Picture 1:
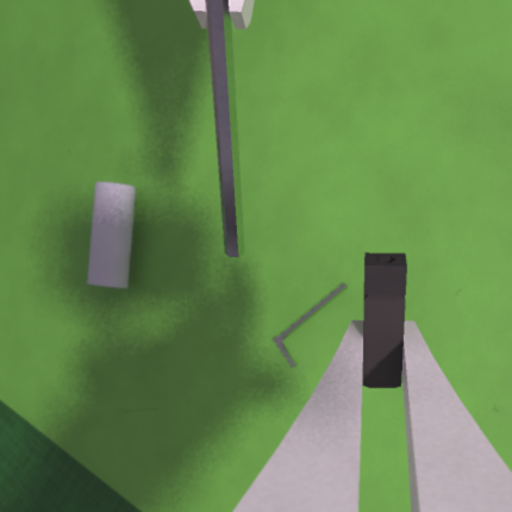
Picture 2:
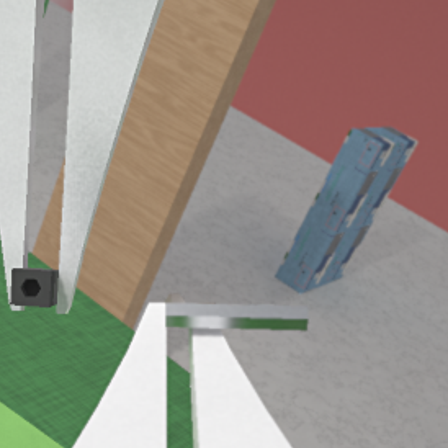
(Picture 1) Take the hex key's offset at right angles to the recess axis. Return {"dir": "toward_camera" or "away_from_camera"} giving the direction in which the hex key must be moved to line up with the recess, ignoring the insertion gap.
{"dir": "toward_camera"}
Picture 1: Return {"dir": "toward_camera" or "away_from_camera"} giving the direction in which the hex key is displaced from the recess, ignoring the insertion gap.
{"dir": "away_from_camera"}
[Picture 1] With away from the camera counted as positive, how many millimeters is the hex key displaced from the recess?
3 mm
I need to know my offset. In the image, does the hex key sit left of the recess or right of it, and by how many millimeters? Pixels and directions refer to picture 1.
Left of it, 25 mm
